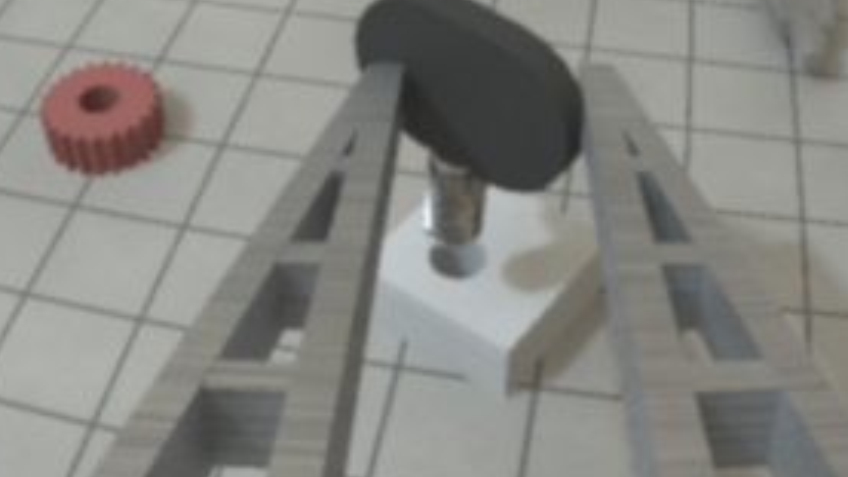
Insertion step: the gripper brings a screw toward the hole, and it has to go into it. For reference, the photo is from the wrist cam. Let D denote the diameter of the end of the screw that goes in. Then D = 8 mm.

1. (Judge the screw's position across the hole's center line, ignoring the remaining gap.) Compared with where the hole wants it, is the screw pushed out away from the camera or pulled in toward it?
Pulled in

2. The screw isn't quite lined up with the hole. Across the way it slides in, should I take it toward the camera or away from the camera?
away

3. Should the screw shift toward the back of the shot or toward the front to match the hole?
Toward the back

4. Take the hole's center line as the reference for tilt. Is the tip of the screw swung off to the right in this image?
No.

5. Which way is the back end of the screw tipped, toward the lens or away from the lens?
Toward the lens

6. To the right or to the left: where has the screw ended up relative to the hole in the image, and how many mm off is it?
To the left, 0.8 mm

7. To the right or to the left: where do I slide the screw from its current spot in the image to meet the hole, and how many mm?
To the right, 0.8 mm

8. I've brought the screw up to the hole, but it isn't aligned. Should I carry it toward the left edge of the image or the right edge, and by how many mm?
The right edge, 0.8 mm
